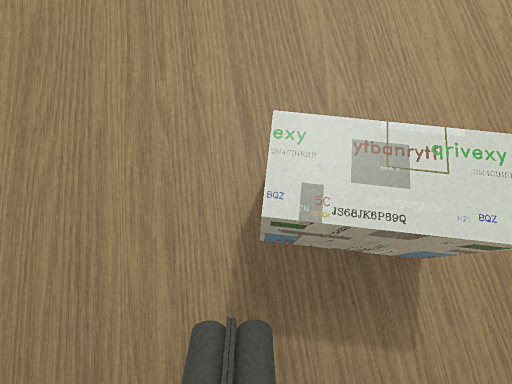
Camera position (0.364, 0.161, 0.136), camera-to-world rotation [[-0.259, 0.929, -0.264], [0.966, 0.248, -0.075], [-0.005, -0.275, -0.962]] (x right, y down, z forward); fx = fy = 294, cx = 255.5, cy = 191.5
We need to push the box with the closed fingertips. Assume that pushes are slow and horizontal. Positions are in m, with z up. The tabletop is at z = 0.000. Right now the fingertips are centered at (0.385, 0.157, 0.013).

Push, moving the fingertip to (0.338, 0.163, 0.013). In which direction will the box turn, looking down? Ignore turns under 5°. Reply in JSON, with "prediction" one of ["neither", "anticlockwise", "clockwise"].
{"prediction": "clockwise"}
